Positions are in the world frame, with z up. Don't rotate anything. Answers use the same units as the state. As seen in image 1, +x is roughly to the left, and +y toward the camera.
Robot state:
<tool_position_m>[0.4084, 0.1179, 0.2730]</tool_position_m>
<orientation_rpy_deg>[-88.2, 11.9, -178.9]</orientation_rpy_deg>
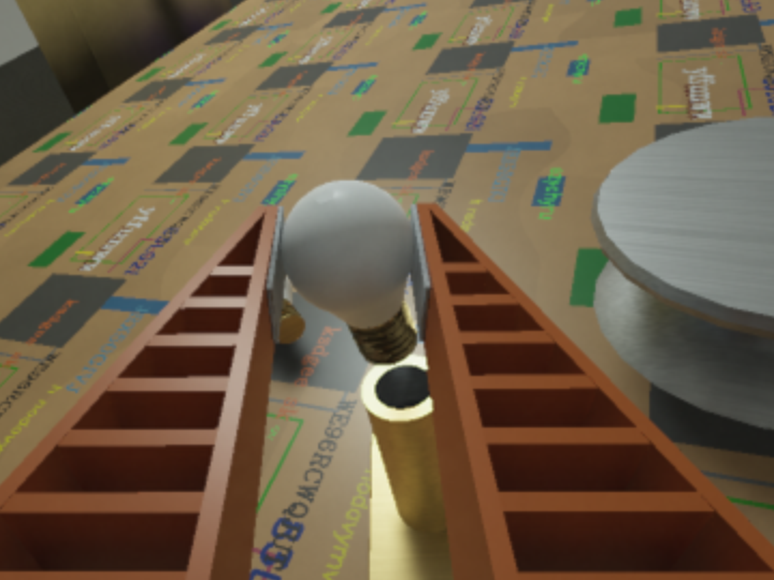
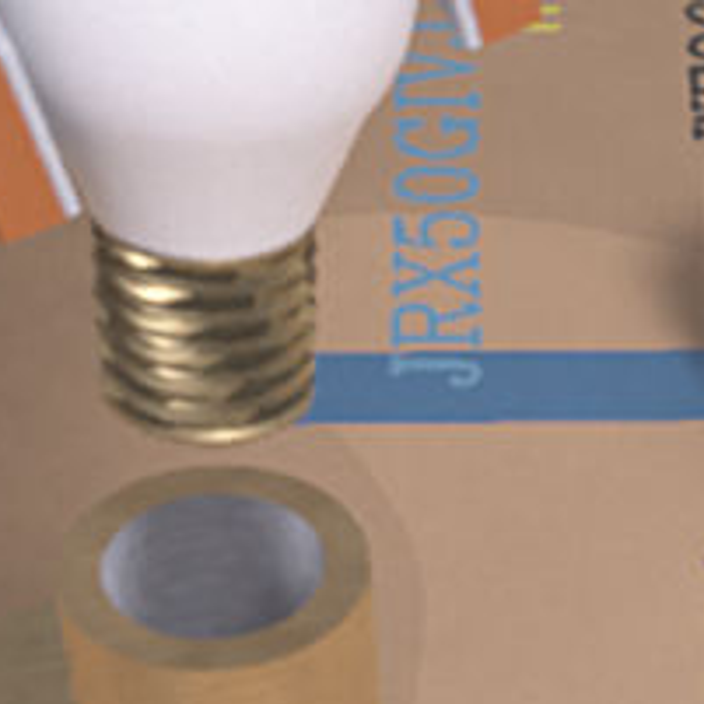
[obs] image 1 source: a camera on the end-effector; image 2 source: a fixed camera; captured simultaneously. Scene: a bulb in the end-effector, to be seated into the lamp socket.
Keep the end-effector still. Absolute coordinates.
[0.4084, 0.1179, 0.2730]
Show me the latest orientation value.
[-88.2, 11.9, -178.9]
